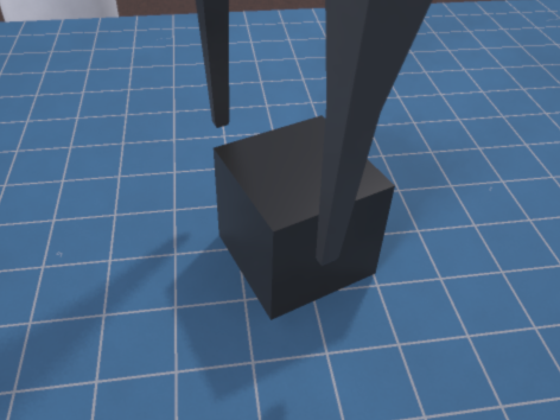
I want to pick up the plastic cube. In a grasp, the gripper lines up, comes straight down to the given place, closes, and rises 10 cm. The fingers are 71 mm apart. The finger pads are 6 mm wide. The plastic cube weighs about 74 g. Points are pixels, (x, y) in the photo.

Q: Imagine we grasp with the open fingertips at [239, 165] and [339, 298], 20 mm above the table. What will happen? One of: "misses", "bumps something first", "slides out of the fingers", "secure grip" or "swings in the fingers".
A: secure grip
